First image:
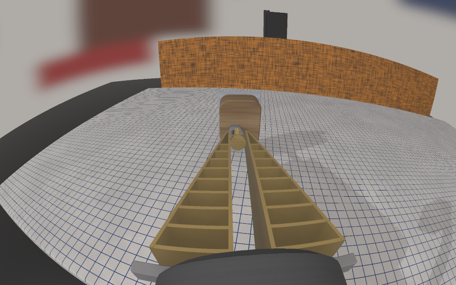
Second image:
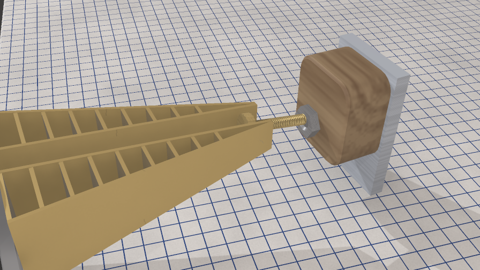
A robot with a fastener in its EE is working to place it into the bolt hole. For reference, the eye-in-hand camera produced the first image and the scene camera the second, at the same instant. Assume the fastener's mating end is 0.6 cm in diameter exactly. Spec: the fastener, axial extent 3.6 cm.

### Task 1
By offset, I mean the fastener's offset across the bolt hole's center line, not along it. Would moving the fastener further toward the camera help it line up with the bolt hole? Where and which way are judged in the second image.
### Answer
No
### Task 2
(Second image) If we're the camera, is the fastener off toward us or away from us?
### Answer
toward us
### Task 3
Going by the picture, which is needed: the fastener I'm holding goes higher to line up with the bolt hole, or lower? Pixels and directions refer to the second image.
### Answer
lower
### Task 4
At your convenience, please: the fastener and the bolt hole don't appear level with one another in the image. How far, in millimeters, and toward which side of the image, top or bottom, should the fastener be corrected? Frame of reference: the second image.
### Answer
Toward the bottom, 1.7 mm
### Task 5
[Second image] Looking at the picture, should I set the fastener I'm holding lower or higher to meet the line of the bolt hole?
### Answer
lower
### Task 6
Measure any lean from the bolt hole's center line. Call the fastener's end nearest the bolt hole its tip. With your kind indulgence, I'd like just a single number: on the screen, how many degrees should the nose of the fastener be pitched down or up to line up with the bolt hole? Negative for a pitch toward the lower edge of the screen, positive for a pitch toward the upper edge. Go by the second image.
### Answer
+7°
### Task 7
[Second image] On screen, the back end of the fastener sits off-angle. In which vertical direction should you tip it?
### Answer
Down
